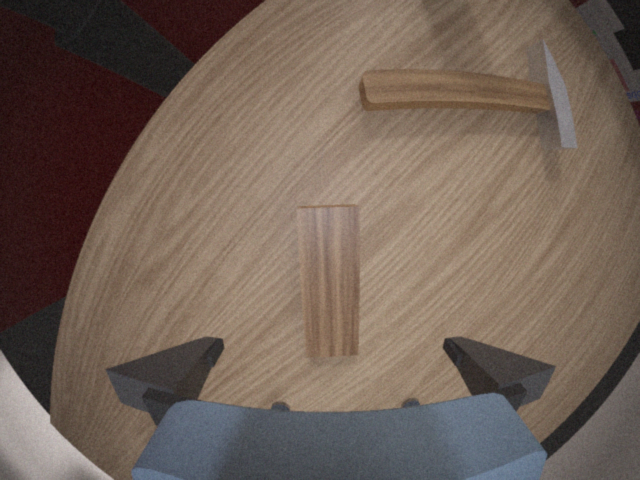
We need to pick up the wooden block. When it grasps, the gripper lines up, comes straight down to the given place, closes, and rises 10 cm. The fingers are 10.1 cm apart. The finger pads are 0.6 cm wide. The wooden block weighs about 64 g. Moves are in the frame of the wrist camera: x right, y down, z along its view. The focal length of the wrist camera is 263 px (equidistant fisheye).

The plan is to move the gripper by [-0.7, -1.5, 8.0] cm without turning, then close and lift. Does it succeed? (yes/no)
yes

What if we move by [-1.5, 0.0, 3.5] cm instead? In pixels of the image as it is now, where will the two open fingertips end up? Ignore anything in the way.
[221, 319] and [394, 323]

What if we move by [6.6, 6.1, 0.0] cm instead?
[363, 444] and [516, 412]

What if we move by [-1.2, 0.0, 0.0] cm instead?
[200, 340] and [419, 345]

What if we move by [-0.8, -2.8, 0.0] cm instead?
[202, 282] and [431, 285]

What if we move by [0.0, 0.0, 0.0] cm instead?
[223, 343] and [442, 342]

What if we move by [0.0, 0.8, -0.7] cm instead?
[220, 364] and [447, 363]

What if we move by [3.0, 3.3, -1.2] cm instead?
[289, 421] and [492, 400]
